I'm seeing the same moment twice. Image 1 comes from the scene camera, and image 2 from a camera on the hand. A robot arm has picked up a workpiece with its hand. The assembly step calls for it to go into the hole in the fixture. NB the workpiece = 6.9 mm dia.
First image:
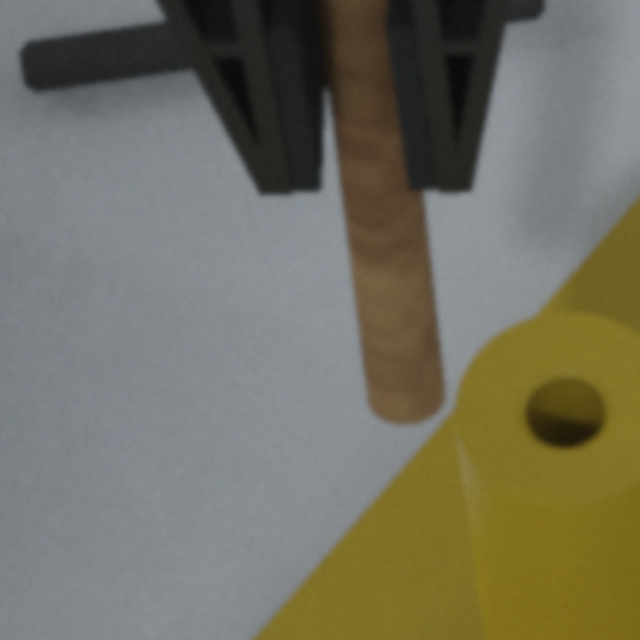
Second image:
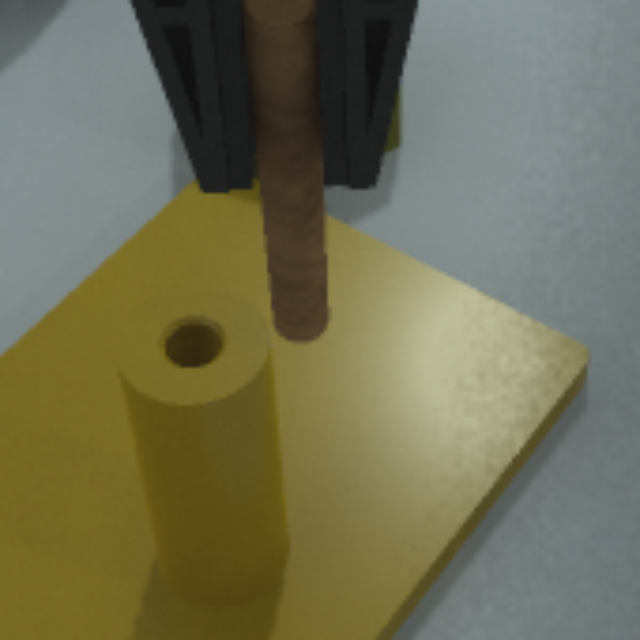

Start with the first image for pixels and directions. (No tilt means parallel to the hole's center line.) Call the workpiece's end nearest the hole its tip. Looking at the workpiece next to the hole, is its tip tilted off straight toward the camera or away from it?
Its tip is tilted off toward the camera.
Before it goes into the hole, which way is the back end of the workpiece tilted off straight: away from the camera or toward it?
The back end is tilted 11° away from the camera.
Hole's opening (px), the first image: [565, 408]
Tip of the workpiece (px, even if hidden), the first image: [407, 398]
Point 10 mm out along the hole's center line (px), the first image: [559, 351]
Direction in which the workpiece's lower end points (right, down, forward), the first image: [0.02, 0.62, 0.79]
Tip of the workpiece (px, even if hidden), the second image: [301, 320]
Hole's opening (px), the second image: [192, 342]
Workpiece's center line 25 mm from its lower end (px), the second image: [293, 208]
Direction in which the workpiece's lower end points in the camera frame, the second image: [-0.01, 0.52, 0.86]
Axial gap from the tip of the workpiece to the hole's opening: 2.9 mm
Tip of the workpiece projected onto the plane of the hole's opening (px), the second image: [302, 335]
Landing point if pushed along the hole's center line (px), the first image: [409, 415]
